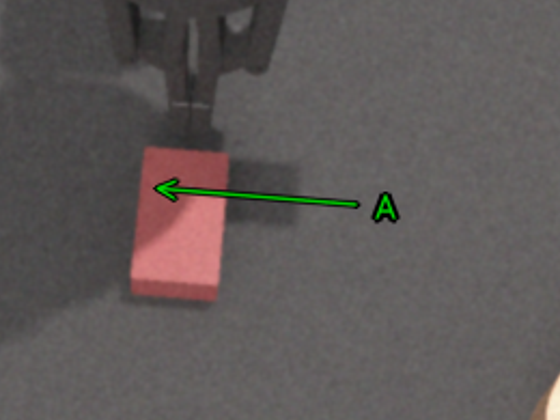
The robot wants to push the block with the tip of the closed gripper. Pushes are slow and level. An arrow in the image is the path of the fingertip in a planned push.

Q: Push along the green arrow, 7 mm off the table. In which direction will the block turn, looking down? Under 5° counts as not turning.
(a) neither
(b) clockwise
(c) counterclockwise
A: c
